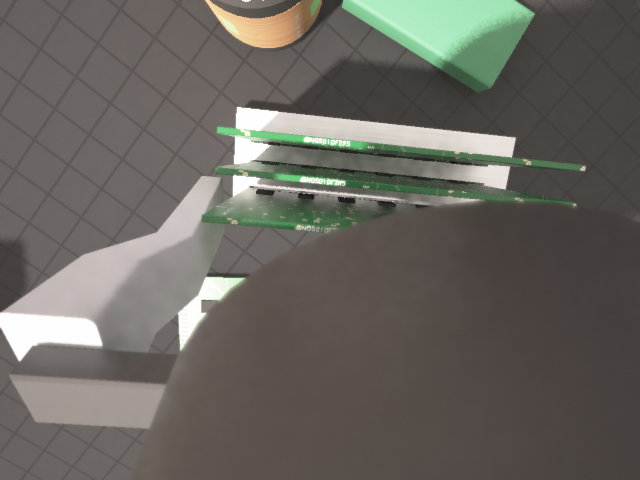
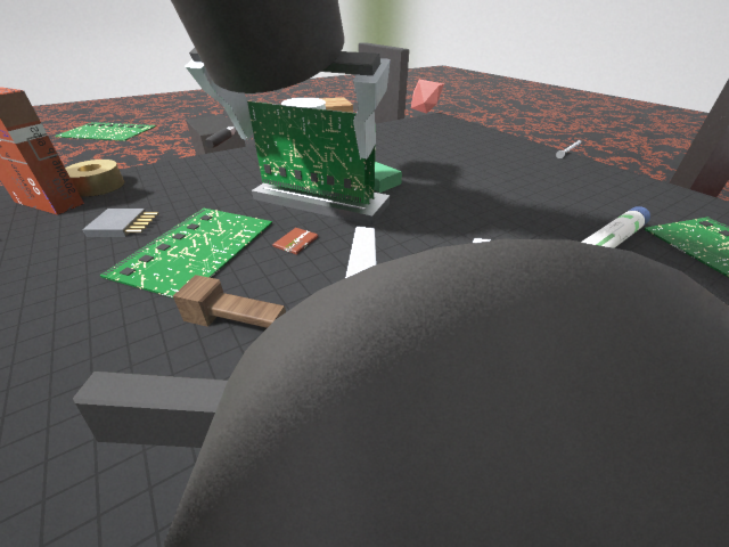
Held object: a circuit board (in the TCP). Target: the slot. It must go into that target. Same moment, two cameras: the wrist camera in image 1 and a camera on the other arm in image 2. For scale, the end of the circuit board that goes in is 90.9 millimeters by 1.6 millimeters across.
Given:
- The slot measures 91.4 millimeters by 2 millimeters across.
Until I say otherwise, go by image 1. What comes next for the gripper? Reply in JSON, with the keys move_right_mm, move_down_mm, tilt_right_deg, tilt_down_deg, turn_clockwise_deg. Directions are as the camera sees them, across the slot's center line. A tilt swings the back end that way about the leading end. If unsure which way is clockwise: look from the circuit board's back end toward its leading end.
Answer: {"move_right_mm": -0.1, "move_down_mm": 0.0, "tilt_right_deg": 0, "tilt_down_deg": 0, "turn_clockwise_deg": 0}
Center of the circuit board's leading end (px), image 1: (367, 201)
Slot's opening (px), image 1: (365, 199)
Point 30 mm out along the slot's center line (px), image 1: (378, 211)
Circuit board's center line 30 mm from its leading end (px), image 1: (381, 214)
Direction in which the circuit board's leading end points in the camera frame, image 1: [-0.04, -0.22, 0.97]
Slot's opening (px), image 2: (311, 197)
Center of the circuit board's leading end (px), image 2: (311, 192)
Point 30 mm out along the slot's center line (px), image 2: (308, 160)
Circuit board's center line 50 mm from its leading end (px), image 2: (304, 125)
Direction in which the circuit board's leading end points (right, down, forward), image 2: [0.00, 0.79, 0.62]
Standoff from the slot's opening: 5 mm
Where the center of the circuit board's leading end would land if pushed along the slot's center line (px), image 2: (311, 197)
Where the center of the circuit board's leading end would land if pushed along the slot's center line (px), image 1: (365, 199)
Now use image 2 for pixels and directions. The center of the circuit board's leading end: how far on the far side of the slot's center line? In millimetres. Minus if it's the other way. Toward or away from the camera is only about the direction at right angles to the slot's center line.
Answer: 0
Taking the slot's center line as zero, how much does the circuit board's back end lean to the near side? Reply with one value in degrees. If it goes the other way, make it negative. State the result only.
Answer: 0
